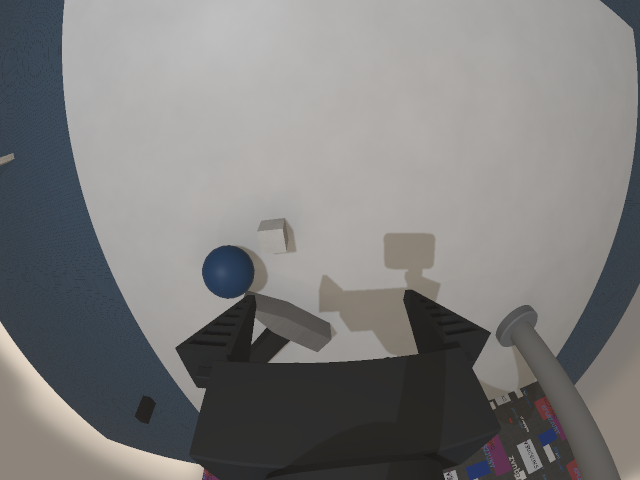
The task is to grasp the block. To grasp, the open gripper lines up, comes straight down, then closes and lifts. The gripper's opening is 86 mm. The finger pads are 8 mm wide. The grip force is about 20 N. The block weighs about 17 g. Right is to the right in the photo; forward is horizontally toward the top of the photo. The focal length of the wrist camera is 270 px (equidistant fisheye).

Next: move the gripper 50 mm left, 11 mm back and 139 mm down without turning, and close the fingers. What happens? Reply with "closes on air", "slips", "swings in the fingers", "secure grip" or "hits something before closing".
secure grip

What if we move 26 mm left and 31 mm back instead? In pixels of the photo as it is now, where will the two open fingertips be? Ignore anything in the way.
[224, 336] and [356, 335]

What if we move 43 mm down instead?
[265, 261] and [386, 258]

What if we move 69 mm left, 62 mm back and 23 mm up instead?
[172, 382] and [291, 392]
